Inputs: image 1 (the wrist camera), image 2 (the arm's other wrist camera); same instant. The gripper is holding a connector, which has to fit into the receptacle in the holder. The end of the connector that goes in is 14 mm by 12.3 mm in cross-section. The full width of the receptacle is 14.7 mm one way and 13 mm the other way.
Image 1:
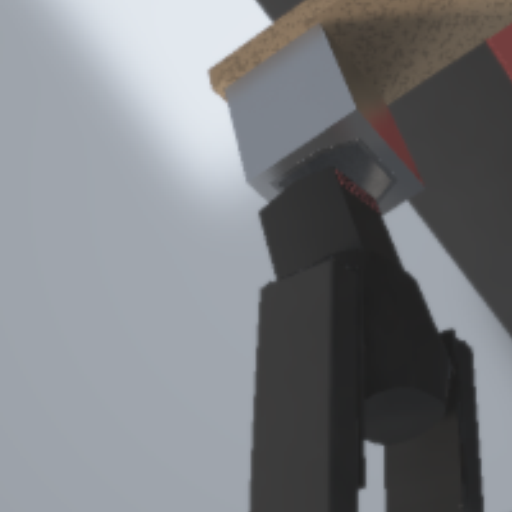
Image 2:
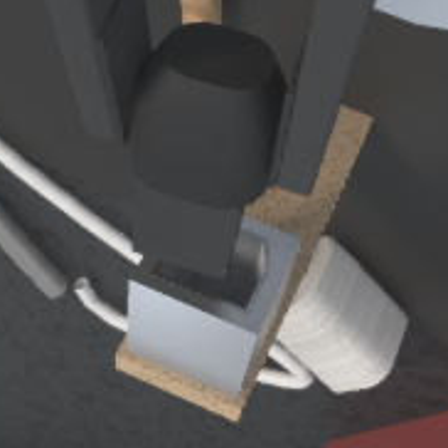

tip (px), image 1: (321, 206)
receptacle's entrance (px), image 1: (339, 185)
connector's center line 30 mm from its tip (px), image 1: (380, 375)
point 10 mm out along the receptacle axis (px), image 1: (356, 231)
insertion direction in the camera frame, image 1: [-0.28, -0.66, 0.70]
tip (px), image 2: (189, 234)
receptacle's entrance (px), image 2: (218, 258)
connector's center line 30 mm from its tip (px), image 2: (212, 92)
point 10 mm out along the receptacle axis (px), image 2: (225, 221)
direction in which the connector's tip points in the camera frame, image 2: [-0.13, 0.45, 0.88]
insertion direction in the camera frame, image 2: [-0.12, 0.45, 0.89]
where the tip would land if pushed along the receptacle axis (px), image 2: (186, 257)
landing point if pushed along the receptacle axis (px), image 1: (311, 177)
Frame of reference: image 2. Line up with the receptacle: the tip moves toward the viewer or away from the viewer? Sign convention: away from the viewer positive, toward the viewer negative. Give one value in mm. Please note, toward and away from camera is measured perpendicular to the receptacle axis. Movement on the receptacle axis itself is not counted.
0.9
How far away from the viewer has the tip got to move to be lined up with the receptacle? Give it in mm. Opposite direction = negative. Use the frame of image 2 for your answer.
0.9
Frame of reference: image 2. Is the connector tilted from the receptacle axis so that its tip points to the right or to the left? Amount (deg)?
0 degrees
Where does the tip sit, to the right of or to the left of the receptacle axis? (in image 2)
left
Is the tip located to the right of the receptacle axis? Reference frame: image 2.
no
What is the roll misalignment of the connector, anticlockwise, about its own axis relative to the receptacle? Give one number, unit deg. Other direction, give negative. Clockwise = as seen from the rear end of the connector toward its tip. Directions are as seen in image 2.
7
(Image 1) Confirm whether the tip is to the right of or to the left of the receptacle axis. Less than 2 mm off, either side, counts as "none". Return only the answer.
left
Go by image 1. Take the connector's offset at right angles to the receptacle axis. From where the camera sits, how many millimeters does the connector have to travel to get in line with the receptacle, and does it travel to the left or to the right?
3.5 mm, to the right
